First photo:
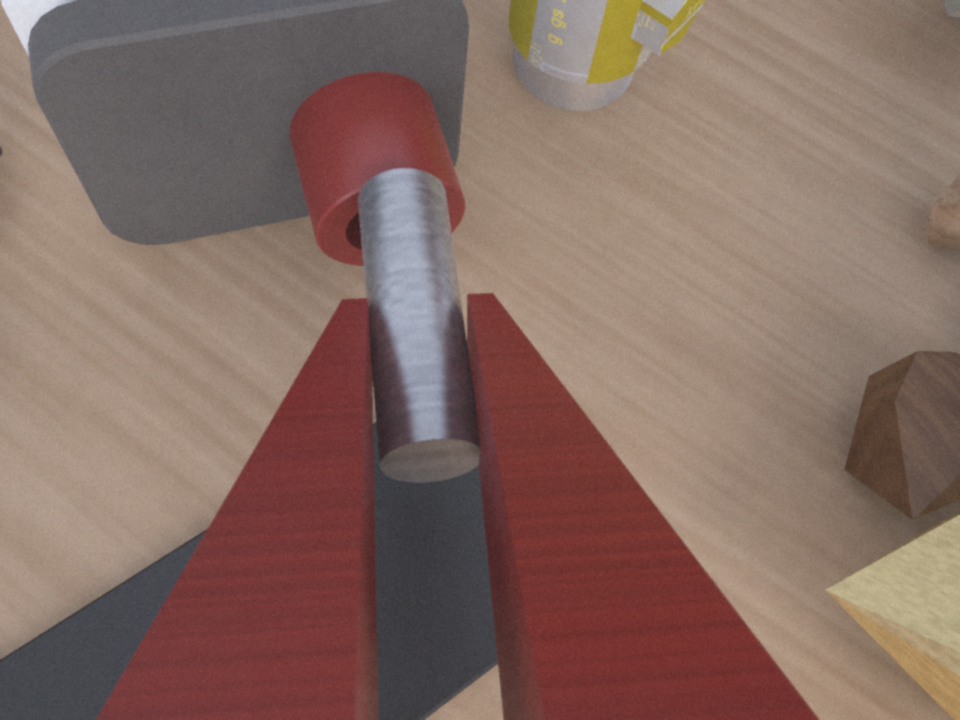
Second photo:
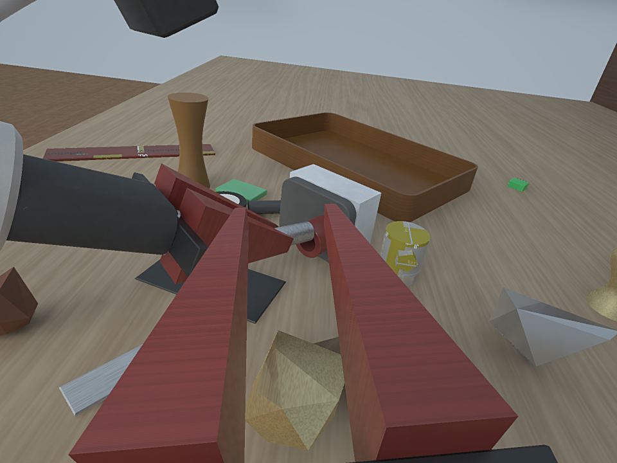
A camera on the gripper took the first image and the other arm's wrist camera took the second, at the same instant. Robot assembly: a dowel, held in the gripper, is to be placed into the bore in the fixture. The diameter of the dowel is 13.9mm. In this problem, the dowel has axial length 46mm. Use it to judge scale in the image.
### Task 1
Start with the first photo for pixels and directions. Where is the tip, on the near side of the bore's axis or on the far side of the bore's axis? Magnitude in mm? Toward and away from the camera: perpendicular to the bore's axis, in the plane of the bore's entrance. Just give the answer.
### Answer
10 mm to the near side

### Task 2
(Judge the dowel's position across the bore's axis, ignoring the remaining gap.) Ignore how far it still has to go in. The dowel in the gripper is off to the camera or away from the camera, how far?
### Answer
To the camera, 10 mm.

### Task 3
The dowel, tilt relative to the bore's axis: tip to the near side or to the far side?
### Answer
Far side

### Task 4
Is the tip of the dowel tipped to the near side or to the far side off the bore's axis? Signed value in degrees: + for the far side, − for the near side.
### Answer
7

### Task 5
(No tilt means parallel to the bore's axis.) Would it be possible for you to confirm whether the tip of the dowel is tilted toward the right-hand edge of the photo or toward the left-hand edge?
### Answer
It is tilted toward the right-hand edge.

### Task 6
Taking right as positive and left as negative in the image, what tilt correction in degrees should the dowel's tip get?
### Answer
-8°

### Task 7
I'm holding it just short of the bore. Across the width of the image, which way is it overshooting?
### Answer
To the right.

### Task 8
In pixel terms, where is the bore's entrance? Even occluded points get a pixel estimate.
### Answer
(392, 225)

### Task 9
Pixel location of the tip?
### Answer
(402, 198)

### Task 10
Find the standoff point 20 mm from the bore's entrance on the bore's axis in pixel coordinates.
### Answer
(422, 328)

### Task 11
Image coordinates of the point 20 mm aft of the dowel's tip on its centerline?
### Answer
(413, 303)

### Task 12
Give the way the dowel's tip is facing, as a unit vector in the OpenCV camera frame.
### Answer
[-0.13, -0.86, 0.50]

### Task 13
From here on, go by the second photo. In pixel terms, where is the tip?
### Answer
(307, 231)

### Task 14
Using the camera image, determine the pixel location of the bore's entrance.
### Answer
(306, 241)

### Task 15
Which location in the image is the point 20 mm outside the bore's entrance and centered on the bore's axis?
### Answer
(287, 251)

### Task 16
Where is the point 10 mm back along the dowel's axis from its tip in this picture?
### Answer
(296, 233)

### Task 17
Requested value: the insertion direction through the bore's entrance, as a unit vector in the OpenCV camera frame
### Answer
[0.65, -0.33, 0.68]

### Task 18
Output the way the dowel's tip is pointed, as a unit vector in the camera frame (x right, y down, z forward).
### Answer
[0.75, -0.17, 0.64]

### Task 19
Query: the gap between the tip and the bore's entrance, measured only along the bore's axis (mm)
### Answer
2

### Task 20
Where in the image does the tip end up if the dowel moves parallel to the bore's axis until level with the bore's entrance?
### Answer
(309, 230)

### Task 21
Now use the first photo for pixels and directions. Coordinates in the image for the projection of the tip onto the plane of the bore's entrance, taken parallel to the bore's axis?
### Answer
(399, 188)

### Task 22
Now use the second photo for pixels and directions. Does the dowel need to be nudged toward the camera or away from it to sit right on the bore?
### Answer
Away from it

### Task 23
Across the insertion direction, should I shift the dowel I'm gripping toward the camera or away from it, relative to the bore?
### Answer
I should shift it away from the camera.

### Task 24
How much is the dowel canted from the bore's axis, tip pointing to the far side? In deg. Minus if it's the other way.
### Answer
-2
